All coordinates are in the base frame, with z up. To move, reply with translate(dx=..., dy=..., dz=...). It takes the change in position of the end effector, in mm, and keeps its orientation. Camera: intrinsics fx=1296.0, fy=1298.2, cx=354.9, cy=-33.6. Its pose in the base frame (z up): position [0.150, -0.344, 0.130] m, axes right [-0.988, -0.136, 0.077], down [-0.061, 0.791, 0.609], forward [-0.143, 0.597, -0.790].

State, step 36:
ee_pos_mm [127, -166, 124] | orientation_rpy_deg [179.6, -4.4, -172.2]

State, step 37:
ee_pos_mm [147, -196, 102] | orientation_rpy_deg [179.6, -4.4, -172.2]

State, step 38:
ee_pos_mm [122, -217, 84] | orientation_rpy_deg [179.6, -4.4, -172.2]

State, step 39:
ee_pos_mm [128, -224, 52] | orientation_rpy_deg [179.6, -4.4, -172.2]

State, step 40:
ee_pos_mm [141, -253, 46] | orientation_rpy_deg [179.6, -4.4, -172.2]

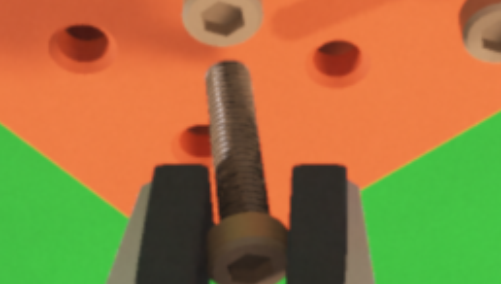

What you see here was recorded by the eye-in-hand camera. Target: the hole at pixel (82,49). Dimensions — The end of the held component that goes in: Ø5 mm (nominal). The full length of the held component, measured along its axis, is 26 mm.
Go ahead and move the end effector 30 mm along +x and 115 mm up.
translate(dx=30, dy=0, dz=115)
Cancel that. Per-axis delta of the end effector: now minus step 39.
[13, -29, -6]
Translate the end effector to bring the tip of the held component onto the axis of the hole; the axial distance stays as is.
translate(dx=15, dy=1, dz=0)
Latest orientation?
[179.6, -4.4, -172.2]
